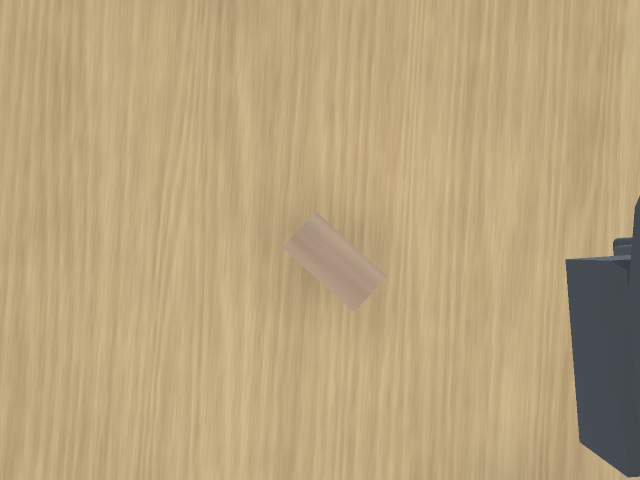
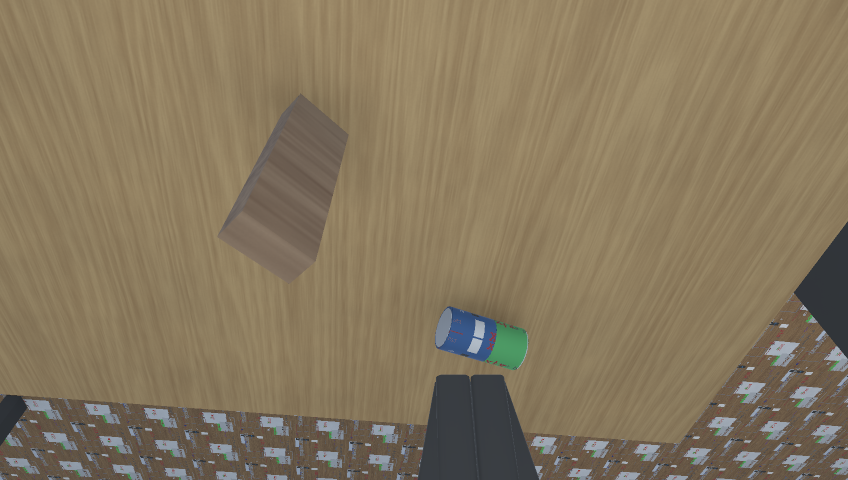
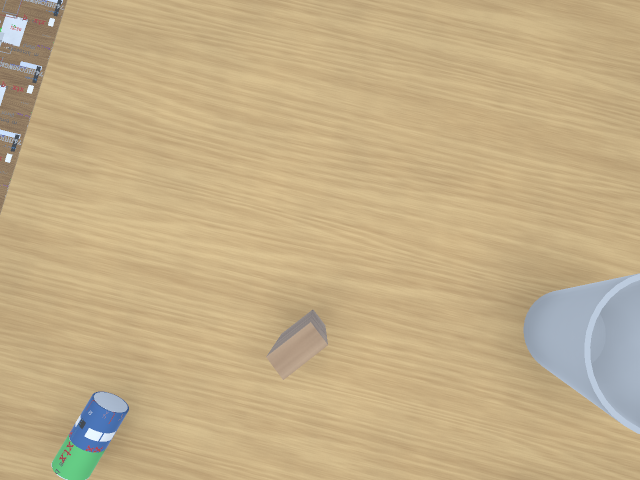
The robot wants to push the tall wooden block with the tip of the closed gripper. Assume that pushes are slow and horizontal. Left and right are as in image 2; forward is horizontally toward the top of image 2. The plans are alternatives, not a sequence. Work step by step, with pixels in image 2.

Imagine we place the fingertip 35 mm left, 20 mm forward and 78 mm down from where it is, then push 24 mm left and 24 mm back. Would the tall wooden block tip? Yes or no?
Center of mass: (295, 175)
Path: (356, 162) to (295, 219)
The push is 67 mm up, and the edge of the base is 8 mm past the center of mass.
Tipping takes table friction over about 0.1, and most tables have more.
Answer: Yes

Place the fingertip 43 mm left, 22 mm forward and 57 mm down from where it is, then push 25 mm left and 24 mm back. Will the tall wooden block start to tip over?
Center of mass: (295, 175)
Path: (322, 189) to (257, 250)
The push is 88 mm up, and the edge of the base is 7 mm past the center of mass.
Tipping takes table friction over about 0.1, and most tables have more.
Answer: Yes.
